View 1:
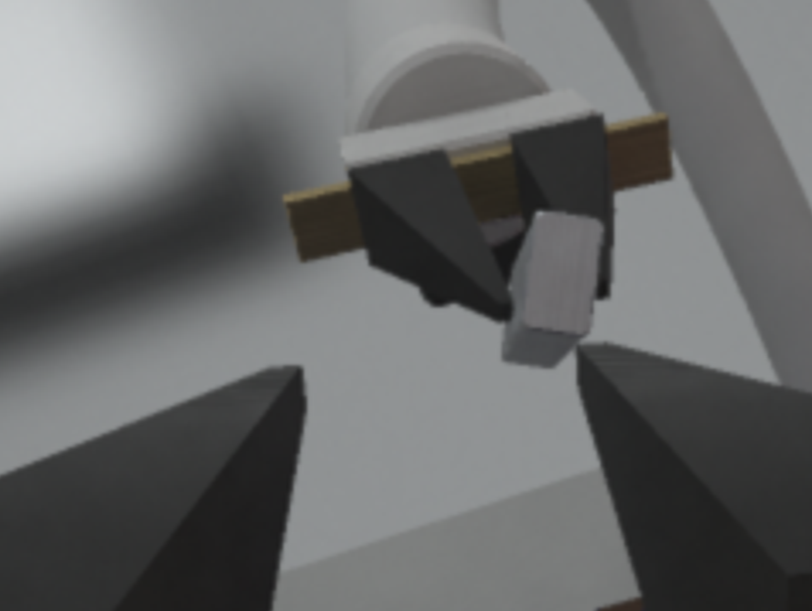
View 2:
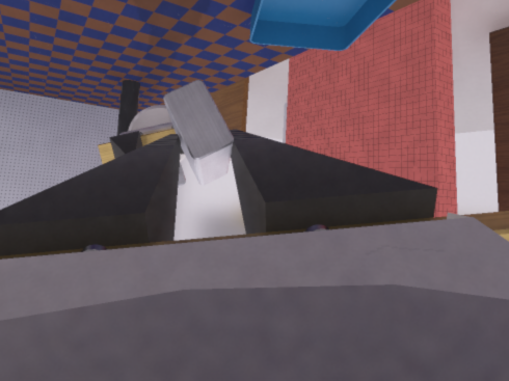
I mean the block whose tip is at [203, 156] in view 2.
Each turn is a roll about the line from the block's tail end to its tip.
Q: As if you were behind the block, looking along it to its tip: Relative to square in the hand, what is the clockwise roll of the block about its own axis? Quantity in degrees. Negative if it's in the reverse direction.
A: -22

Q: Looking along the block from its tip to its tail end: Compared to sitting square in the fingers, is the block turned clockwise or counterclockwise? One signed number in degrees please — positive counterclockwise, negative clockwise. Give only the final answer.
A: -22
